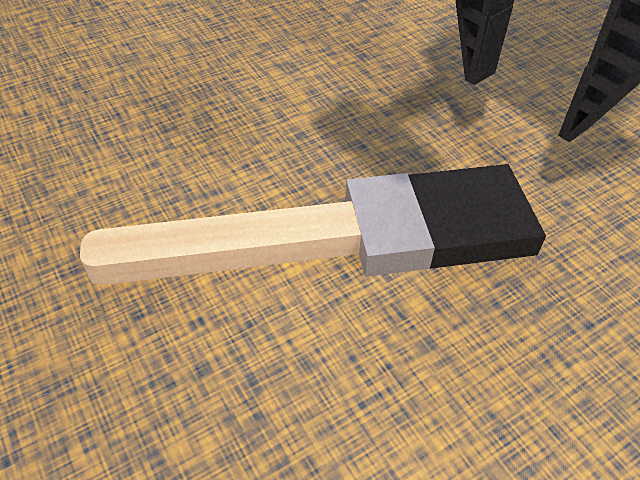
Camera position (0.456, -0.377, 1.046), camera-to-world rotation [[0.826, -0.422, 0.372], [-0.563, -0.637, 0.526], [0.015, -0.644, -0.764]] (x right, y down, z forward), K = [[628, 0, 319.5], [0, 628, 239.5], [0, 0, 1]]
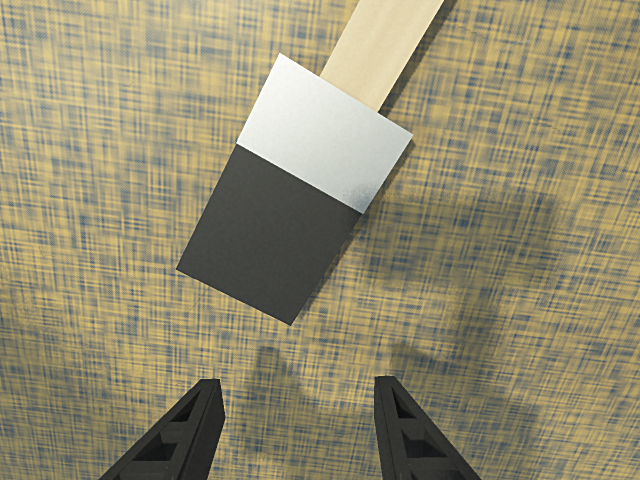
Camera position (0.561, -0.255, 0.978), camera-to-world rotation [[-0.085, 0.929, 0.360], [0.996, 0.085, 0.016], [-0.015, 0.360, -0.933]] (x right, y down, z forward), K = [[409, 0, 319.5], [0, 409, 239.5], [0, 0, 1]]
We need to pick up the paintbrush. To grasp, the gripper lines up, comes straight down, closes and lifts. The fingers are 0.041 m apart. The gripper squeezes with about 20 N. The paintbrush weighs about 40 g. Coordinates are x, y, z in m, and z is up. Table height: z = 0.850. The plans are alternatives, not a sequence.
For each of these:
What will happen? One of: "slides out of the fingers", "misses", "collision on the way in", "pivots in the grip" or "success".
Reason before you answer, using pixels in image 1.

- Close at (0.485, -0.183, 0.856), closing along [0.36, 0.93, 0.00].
Open fingertips: (105, 174) and (107, 245)
Their height above the table: 0.006 m
Way in: a finger hits the paintbrush at (120, 234).
Answer: collision on the way in

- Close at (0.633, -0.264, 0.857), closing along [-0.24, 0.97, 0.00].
Open fingertips: (465, 159) and (548, 205)
Their height above the table: 0.007 m
Way in: clear.
The fingers overlap it by 0.005 m from their tips.
They meet a corner or a slope.
That's too steep for friction to hold.
Answer: slides out of the fingers

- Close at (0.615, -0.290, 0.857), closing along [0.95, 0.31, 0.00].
Open fingertips: (497, 270) and (543, 208)
Their height above the table: 0.007 m
Way in: clear.
The fingers overlap it by 0.005 m from their tips.
They meet a corner or a slope.
That's too steep for friction to hold.
Answer: slides out of the fingers

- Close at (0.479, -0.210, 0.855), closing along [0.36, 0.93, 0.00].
Open fingertips: (118, 219) and (120, 301)
Their height above the table: 0.005 m
Way in: clear.
The fingers overlap it by 0.007 m from their tips.
Width at the pads: 0.018 m
Once gripped, the pads press on it head-on.
Weight: about 40 g
Center of mass: (351, 227), 0.091 m horizontally from the middle of where it's gripped
The pads can hold that.
Answer: success

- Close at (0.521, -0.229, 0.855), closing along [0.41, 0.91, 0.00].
Open fingertips: (233, 204) and (242, 283)
Their height above the table: 0.005 m
Way in: clear.
The fingers overlap it by 0.007 m from their tips.
Width at the pads: 0.017 m
Once gripped, the pads press on it head-on.
Weight: about 40 g
Center of mass: (351, 227), 0.046 m horizontally from the middle of where it's gripped
The pads can hold that.
Answer: success

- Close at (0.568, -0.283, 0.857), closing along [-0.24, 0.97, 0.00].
Open fingertips: (374, 249) and (463, 309)
Their height above the table: 0.007 m
Way in: a finger hits the paintbrush at (386, 232).
Answer: collision on the way in
